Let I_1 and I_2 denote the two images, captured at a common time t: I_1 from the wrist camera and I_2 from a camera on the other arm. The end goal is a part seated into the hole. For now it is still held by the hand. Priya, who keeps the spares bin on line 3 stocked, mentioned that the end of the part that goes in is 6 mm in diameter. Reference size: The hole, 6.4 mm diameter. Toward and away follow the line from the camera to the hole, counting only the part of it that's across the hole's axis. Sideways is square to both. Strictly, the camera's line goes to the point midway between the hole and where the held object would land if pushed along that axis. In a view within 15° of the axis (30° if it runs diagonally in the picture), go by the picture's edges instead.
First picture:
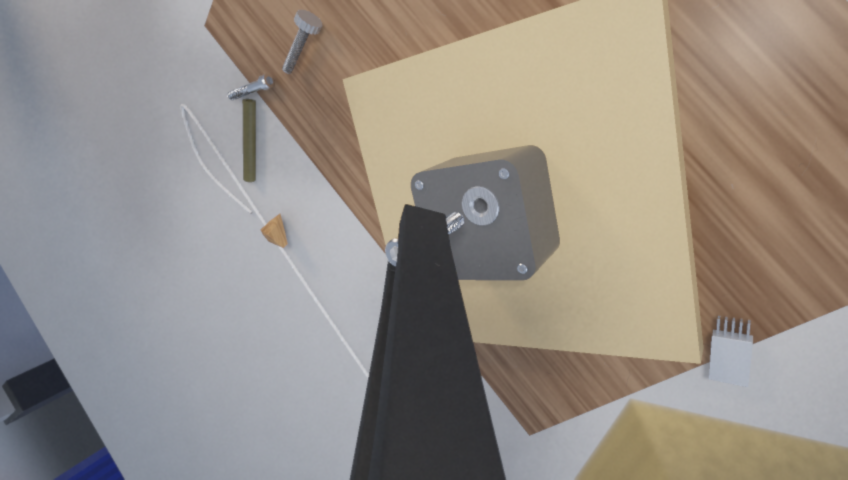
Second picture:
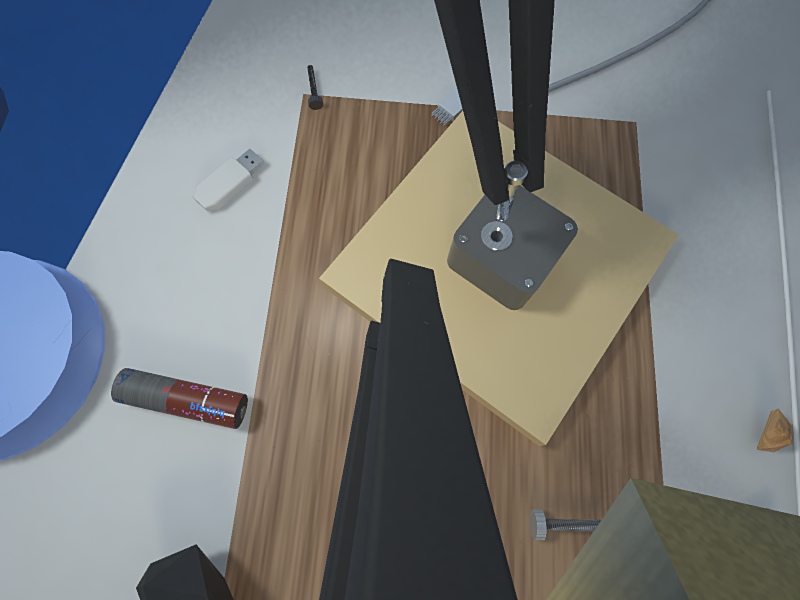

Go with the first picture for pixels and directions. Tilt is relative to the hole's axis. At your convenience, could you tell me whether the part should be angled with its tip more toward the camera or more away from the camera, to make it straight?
Toward
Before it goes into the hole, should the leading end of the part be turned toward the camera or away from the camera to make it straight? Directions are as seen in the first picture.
toward
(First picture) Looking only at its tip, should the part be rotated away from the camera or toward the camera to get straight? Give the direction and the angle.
Toward the camera, 4°
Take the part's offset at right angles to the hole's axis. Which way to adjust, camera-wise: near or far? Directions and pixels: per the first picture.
Far.
